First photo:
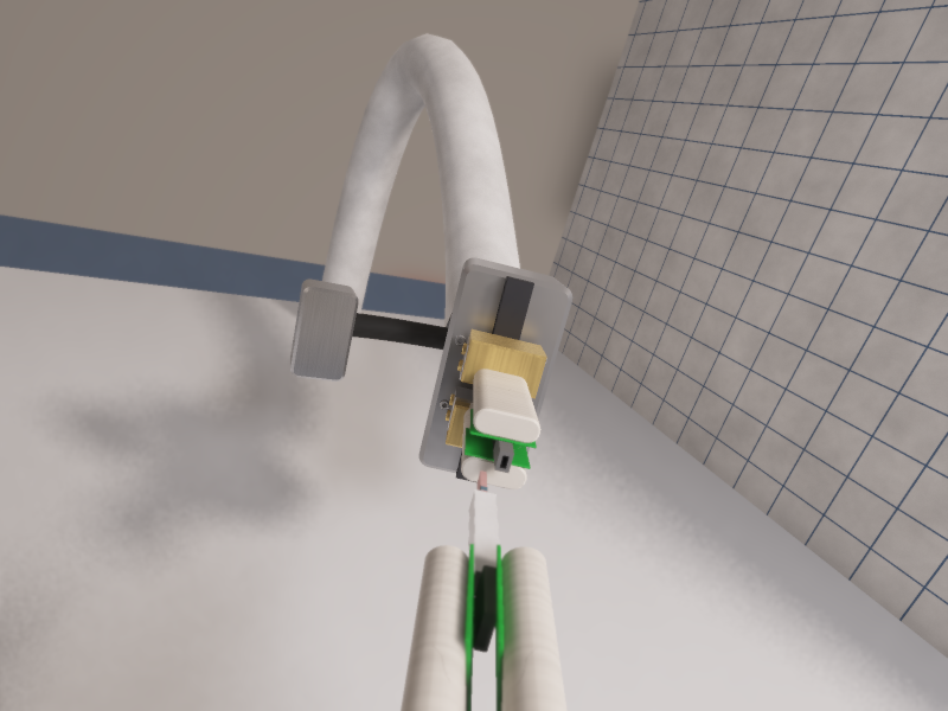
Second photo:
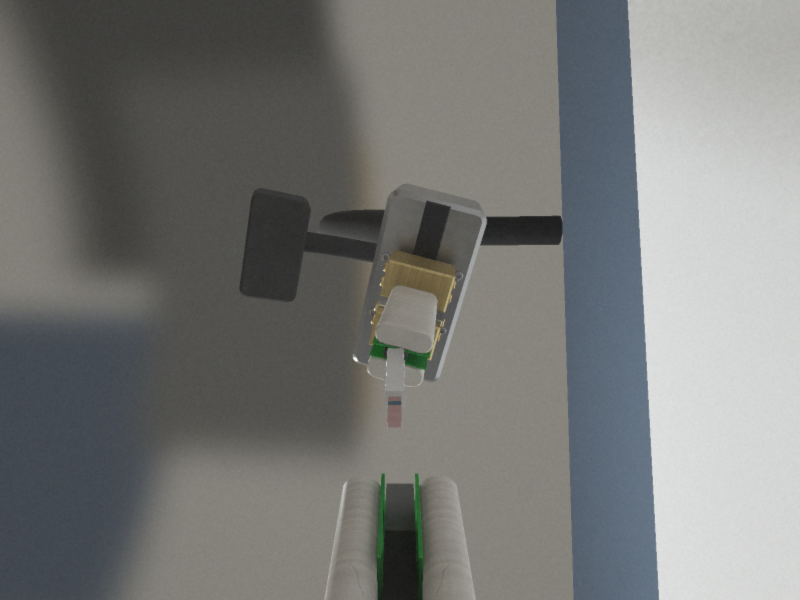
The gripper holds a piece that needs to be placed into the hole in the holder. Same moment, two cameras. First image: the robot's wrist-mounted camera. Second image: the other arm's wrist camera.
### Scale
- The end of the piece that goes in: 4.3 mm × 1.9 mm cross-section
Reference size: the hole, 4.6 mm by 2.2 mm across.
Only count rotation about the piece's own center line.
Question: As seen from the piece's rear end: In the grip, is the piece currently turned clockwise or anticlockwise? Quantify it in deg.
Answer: clockwise, 14 degrees
